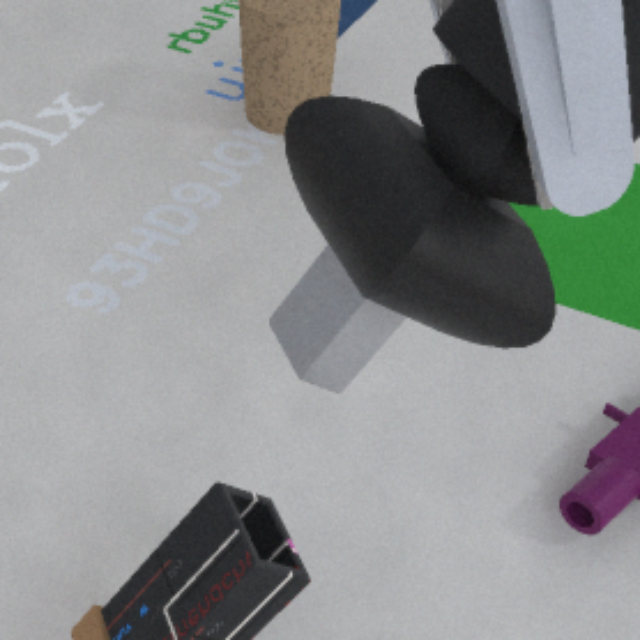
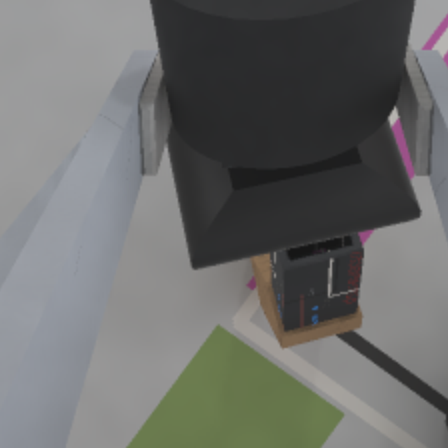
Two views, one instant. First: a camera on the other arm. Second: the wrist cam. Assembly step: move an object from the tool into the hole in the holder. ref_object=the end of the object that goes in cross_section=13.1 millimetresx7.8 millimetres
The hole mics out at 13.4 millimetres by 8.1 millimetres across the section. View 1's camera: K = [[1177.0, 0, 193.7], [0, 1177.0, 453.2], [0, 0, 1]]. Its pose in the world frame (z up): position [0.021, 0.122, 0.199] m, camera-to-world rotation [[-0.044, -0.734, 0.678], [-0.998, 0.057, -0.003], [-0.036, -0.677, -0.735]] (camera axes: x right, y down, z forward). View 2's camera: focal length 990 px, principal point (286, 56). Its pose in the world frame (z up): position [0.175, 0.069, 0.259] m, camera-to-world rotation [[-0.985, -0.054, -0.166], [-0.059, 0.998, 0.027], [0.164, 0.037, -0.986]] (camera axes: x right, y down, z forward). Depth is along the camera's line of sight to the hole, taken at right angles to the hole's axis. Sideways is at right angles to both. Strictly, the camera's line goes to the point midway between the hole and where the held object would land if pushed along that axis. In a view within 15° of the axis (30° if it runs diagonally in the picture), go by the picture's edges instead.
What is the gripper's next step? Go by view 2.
Tilt the object's rear end 2 deg away from the camera, pivoting on its tip. Shift the object 6 mm right and 11 mm away from the camera. Then push it straight in.
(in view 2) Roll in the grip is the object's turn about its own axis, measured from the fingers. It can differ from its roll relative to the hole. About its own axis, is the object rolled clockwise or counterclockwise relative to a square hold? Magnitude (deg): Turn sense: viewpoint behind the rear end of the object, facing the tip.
Counterclockwise, 14 deg
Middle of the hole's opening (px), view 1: (264, 529)
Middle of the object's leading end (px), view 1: (302, 358)
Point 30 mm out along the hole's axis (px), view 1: (396, 389)
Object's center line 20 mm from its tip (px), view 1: (392, 249)
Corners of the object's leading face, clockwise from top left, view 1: (268, 323), (306, 338), (337, 393), (299, 379)
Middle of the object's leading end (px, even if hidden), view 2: (286, 228)
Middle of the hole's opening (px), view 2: (315, 234)
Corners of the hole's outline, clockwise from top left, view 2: (279, 225), (341, 209), (353, 243), (289, 259)
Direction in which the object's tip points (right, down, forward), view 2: [0.00, 0.57, 0.82]
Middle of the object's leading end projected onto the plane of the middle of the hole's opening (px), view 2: (287, 286)
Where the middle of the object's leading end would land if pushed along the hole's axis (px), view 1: (200, 474)
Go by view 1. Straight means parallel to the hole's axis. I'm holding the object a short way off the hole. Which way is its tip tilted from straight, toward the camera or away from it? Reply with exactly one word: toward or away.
away
